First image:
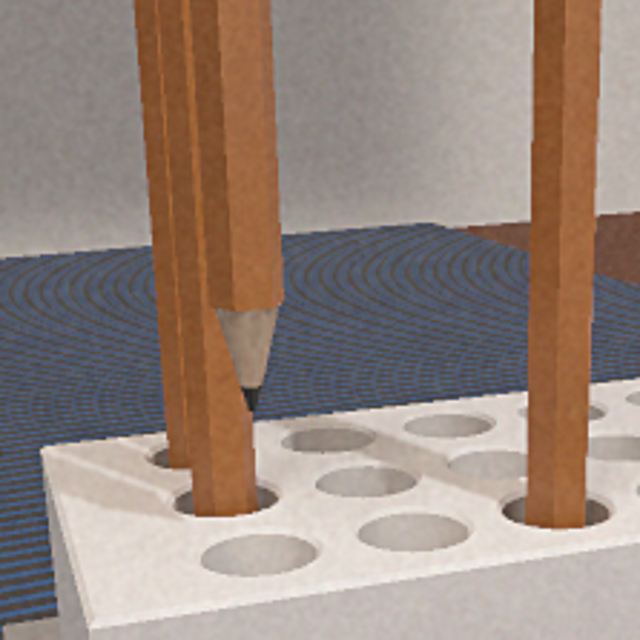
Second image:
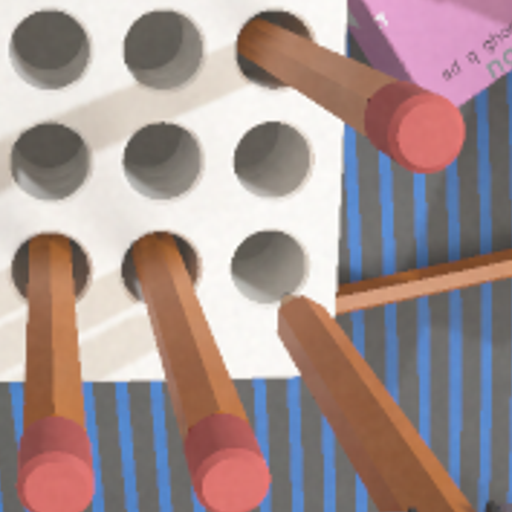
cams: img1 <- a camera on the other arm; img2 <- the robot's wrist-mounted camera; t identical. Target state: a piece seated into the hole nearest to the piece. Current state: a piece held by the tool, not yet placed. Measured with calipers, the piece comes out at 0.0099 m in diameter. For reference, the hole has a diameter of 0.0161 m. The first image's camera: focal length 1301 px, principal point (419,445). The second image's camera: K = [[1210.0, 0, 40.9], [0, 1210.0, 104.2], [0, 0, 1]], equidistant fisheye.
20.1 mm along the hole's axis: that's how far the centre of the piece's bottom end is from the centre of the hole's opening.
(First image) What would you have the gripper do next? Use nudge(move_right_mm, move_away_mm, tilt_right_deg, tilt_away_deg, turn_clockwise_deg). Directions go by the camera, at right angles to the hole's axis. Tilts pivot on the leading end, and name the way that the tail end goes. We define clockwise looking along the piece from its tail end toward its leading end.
nudge(-0.1, -0.7, 0, 0, 0)
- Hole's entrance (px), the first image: (259,550)
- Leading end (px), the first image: (252,410)
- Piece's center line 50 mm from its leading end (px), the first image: (231,18)
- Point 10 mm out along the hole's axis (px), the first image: (255,482)
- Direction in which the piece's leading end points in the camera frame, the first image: [0.01, 0.95, 0.32]
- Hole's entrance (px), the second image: (268,268)
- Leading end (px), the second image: (284,296)
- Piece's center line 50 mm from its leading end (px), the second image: (349,393)
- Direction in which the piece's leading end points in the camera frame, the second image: [-0.01, -0.15, 0.99]
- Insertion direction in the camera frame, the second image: [0.00, -0.15, 0.99]
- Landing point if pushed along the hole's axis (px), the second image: (266,267)
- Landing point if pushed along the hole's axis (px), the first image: (259,548)
